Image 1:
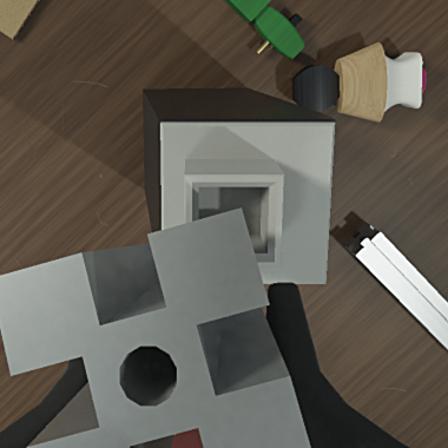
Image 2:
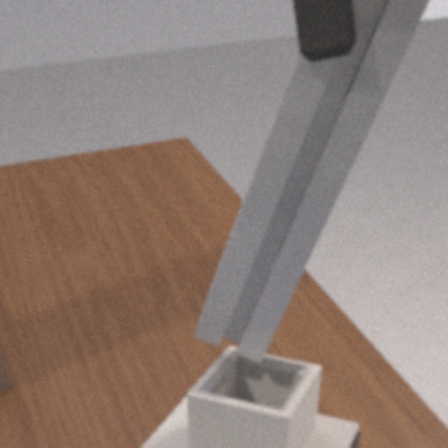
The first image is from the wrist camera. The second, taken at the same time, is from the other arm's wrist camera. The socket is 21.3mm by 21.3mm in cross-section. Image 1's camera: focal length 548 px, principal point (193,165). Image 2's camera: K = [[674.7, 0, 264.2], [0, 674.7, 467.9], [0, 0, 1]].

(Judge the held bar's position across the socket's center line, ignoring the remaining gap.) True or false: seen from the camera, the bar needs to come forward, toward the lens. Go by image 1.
True

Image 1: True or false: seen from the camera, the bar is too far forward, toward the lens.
False

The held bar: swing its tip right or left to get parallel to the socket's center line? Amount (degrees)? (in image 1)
left, 1°

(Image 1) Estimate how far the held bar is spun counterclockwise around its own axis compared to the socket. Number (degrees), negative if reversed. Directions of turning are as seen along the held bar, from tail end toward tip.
16

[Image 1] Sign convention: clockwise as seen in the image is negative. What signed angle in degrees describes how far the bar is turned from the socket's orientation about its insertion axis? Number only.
16

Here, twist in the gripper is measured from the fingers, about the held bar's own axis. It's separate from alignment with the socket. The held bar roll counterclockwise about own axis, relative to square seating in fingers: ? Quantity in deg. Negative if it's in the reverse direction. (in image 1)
16

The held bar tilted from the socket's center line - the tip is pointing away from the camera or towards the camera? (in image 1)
away

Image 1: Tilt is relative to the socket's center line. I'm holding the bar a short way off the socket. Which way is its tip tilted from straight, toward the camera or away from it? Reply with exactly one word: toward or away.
away
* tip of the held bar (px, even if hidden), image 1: (209,268)
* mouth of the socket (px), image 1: (233,222)
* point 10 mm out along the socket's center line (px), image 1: (236,234)
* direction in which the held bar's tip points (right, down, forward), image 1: [0.07, 0.12, 0.99]
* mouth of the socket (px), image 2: (256,378)
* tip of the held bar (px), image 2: (231,332)
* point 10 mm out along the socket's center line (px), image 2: (258,347)
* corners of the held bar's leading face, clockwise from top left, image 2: (204,303), (266,328), (260,363), (193,336)
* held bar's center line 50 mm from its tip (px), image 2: (301,165)
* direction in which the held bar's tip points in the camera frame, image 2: [-0.37, 0.69, 0.62]
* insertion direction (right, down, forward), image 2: [-0.04, 0.78, 0.62]
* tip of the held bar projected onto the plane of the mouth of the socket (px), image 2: (231,358)
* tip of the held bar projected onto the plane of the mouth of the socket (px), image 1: (208,257)
